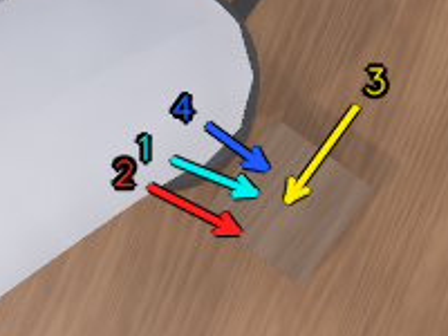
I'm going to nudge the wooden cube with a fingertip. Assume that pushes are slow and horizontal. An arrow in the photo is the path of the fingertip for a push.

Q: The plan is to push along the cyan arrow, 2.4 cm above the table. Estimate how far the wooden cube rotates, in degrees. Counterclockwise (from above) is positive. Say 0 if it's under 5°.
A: 0
